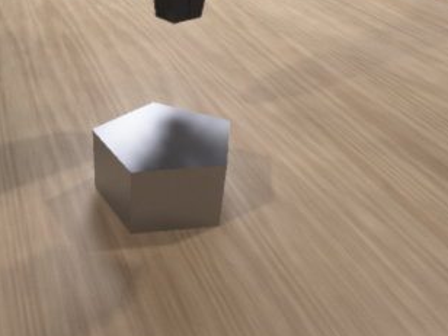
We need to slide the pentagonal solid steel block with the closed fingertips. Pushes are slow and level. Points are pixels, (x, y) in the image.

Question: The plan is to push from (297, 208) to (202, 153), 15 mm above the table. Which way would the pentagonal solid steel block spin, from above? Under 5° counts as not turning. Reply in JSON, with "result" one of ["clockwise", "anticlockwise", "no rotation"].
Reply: {"result": "anticlockwise"}
